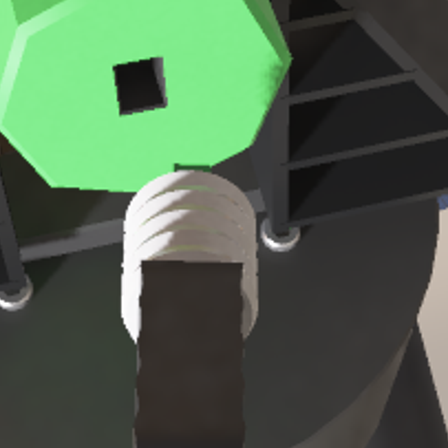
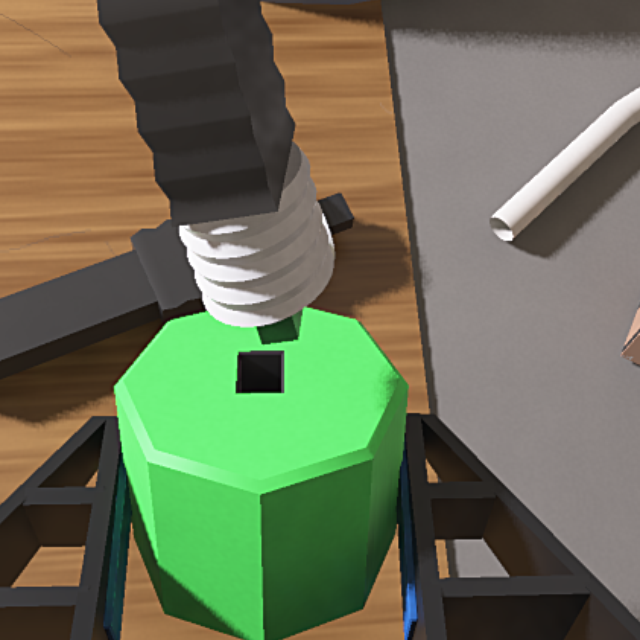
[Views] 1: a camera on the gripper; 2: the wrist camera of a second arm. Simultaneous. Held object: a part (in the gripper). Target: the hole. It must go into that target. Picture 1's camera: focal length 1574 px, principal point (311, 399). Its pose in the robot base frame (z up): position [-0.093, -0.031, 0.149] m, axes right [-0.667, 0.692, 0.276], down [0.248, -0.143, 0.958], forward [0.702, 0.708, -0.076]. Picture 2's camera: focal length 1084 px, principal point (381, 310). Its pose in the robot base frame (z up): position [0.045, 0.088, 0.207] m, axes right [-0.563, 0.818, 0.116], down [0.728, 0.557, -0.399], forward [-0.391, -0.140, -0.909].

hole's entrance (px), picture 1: (140, 86)
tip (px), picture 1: (191, 183)
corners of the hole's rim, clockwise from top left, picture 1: (115, 66), (159, 58), (165, 105), (122, 114)
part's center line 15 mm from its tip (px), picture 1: (189, 307)
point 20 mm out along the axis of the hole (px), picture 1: (189, 243)
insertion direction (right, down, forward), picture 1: [-0.27, -0.79, 0.55]
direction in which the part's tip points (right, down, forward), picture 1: [-0.04, -0.80, 0.60]
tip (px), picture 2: (283, 325)
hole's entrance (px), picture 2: (260, 371)
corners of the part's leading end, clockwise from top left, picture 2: (268, 310), (304, 306), (299, 341), (262, 346)
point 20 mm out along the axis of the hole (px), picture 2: (256, 199)
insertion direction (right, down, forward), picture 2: [-0.05, 0.80, 0.60]
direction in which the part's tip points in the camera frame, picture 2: [0.19, 0.79, 0.58]
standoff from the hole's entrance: 9.2 mm
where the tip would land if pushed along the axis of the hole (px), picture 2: (284, 400)
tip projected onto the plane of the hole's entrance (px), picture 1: (169, 115)

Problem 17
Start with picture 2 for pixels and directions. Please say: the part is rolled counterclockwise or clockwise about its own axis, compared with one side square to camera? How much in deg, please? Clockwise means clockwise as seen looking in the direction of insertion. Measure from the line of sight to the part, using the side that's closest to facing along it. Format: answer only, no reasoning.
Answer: 16° clockwise

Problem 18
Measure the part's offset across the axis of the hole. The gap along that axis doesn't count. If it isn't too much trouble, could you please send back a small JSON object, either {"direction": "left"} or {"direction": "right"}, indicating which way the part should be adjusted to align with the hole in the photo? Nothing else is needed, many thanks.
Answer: {"direction": "left"}

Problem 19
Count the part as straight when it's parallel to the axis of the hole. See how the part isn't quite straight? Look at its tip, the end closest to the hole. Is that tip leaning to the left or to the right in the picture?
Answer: Right

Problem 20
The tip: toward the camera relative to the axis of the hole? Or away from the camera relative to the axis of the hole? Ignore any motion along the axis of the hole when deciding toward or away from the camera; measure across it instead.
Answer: toward

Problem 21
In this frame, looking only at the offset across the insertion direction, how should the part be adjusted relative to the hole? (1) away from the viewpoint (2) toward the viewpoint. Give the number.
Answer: 1

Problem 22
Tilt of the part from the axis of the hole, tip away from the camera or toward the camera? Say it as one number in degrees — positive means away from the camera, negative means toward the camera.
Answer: -2

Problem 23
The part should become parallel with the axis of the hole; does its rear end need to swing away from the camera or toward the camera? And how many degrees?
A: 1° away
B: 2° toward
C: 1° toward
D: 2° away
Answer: B

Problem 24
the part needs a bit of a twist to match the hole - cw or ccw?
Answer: ccw

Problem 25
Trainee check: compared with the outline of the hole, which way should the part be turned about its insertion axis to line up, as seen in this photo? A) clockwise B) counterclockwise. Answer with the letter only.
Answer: B

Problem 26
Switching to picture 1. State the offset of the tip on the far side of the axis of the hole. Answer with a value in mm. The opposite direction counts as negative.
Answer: 4.7

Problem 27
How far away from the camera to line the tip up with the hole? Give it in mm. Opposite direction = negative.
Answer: -4.7
